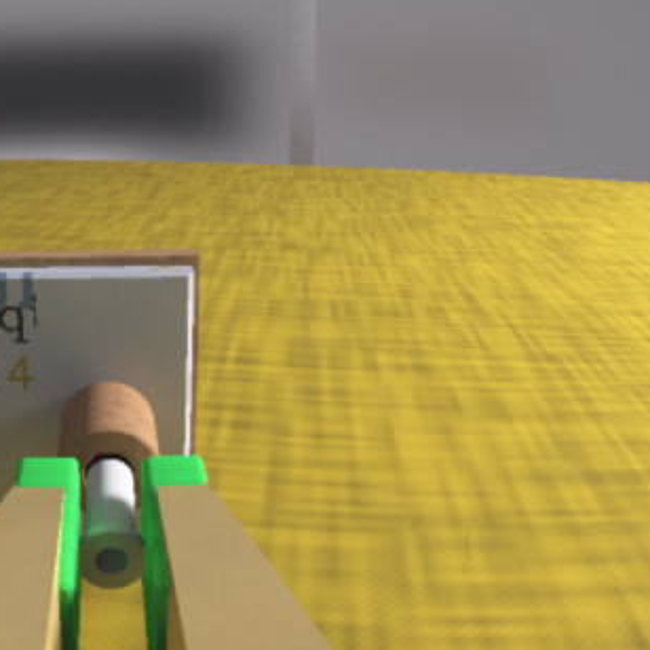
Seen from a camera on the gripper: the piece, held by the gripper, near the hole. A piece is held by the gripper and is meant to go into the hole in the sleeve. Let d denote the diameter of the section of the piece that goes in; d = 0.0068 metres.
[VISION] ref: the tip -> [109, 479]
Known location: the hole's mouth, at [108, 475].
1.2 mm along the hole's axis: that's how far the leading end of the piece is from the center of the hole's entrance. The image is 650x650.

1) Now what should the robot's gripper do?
It's lined up and straight, so guide it straight in.
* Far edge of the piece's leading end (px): [110, 498]
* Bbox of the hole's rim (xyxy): [84, 453, 133, 495]
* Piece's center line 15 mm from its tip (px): [110, 535]
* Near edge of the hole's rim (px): [108, 453]
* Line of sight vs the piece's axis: 30°
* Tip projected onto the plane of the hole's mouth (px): [109, 475]
